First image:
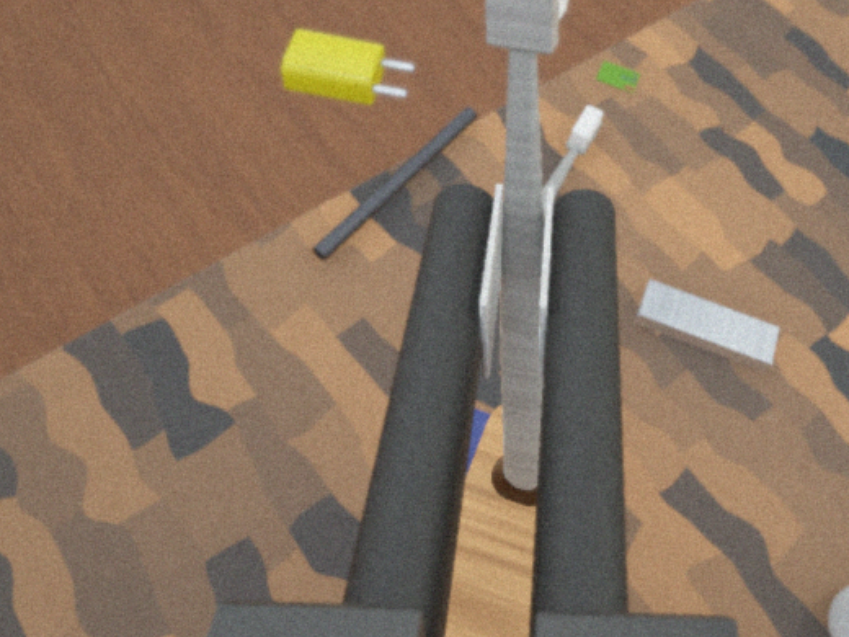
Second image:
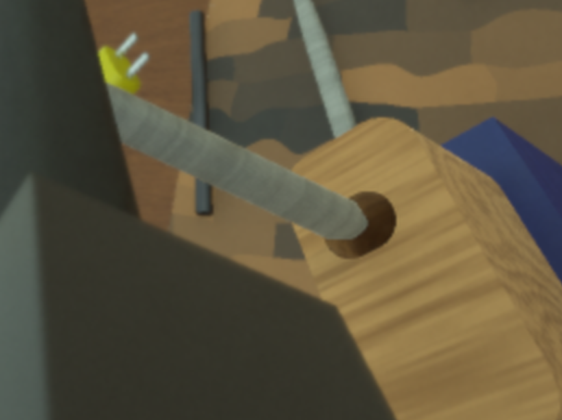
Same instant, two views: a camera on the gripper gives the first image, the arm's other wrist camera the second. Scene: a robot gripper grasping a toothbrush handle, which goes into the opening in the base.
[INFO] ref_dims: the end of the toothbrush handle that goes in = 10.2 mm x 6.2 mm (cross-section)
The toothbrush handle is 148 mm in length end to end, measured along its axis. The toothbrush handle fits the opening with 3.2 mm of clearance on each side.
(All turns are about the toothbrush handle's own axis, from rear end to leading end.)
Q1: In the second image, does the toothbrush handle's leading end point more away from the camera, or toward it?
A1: Away
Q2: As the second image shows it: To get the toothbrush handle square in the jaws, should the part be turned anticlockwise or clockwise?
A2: Anticlockwise
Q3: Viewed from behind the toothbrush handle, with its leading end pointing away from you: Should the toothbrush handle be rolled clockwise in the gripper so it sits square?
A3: No
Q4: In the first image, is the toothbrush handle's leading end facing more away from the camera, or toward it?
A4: Away
